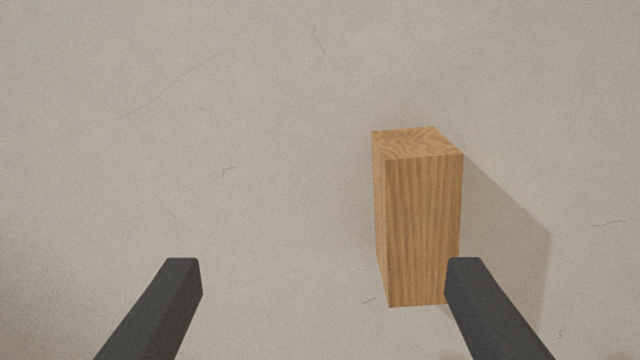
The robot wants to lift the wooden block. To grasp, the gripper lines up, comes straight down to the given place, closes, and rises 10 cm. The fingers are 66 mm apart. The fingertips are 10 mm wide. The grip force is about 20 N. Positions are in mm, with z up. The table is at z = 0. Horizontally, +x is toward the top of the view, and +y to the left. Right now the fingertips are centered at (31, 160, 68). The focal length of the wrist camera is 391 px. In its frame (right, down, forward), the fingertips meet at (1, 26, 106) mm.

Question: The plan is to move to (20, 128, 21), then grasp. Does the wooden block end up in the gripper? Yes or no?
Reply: Yes

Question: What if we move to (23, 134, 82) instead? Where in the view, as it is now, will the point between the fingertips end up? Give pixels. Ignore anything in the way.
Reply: (426, 336)

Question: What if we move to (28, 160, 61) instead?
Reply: (323, 270)

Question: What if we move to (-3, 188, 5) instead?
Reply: (260, 256)
